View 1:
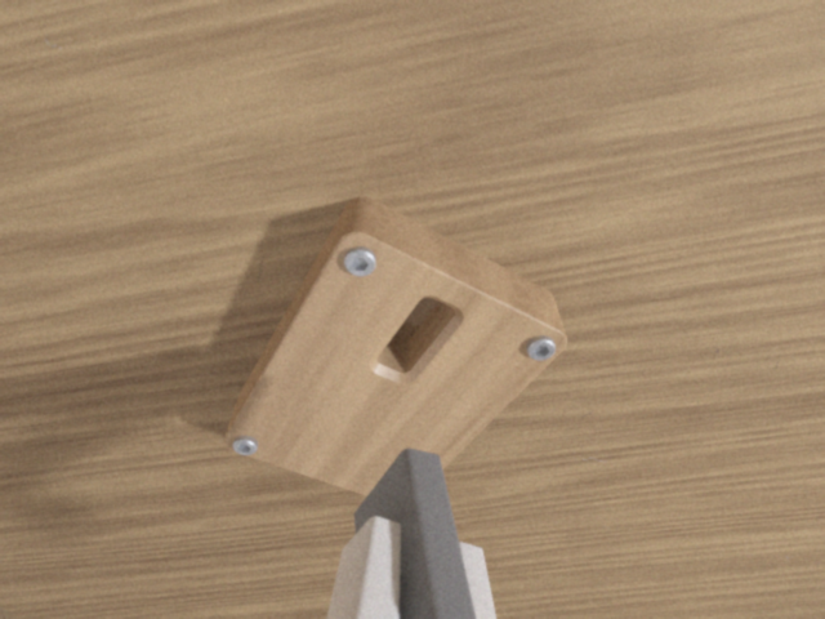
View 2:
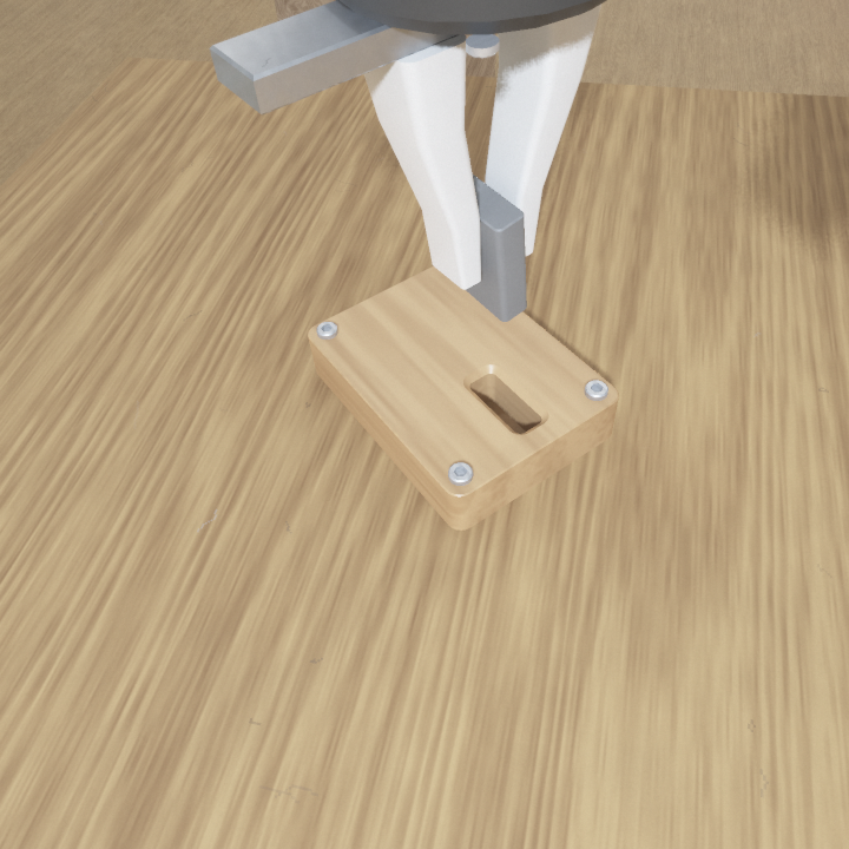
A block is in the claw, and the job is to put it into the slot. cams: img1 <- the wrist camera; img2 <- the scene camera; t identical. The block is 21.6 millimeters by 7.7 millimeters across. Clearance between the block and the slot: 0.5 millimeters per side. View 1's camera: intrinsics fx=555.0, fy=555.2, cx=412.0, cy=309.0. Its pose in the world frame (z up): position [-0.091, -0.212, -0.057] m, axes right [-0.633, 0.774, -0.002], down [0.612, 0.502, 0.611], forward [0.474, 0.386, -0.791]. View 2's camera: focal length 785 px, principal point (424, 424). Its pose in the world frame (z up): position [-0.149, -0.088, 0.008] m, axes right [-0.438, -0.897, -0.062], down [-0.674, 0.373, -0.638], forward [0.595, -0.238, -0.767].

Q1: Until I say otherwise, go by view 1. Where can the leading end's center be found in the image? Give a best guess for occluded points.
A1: (395, 485)
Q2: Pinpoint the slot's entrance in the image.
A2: (414, 342)
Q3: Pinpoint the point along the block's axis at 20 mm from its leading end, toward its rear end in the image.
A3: (411, 595)
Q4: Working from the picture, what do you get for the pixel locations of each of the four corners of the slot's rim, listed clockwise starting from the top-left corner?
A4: (424, 299), (459, 315), (406, 380), (373, 366)
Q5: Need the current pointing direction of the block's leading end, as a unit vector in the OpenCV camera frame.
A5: [-0.15, -0.61, 0.78]
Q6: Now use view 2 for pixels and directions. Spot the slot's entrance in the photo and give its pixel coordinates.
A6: (505, 398)
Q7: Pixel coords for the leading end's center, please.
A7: (487, 291)
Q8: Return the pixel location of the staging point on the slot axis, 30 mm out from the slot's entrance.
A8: (507, 315)
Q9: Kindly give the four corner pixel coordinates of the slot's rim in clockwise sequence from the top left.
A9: (466, 381), (491, 367), (545, 416), (519, 431)
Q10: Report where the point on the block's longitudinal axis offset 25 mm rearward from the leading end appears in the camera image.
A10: (480, 213)
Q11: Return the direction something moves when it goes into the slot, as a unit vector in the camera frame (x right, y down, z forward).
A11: [0.06, 0.64, 0.77]
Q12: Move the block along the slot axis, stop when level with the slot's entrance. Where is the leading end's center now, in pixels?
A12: (487, 382)
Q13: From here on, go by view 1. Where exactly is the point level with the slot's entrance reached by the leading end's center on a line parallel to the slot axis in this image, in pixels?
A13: (398, 363)
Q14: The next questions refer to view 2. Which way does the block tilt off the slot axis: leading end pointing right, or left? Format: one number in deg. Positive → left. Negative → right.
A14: -3
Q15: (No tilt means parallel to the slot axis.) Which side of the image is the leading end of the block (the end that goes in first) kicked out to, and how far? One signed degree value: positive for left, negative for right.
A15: -3°
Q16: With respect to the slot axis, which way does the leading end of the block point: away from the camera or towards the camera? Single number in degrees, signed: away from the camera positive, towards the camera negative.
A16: +8
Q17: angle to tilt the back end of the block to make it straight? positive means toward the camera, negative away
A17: -8°
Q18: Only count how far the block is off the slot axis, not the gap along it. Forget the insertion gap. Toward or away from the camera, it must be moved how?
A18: Toward the camera
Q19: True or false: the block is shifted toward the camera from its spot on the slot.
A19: False
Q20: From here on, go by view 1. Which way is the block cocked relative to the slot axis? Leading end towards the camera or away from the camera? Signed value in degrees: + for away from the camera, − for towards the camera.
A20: 0
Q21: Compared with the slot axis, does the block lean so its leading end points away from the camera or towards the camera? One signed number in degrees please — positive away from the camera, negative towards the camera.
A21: 0
